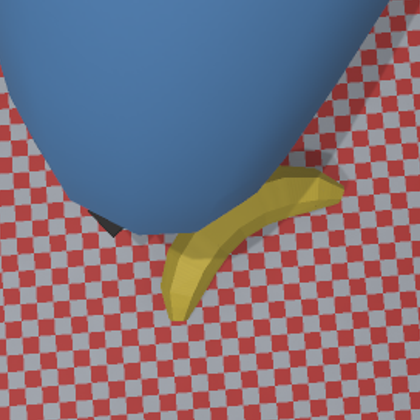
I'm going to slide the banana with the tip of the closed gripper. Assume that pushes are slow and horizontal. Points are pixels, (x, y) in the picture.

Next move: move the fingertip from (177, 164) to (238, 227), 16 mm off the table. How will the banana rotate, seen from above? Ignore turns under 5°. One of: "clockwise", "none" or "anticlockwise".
none
